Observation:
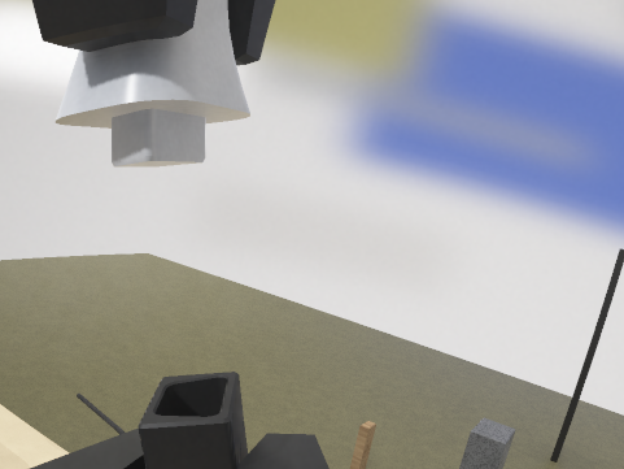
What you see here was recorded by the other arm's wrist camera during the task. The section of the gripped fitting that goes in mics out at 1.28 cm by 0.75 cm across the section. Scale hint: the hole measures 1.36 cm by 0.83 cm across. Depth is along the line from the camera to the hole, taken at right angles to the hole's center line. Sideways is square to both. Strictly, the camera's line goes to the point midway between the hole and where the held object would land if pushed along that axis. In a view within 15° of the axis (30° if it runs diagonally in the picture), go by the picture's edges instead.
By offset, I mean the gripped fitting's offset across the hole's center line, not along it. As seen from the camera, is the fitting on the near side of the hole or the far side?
far

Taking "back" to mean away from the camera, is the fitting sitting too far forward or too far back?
too far back

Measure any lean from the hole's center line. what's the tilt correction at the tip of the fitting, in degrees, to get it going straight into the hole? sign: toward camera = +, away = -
-2°

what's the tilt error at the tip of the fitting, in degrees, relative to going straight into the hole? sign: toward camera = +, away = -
+2°

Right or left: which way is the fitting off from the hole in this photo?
It's off to the left.
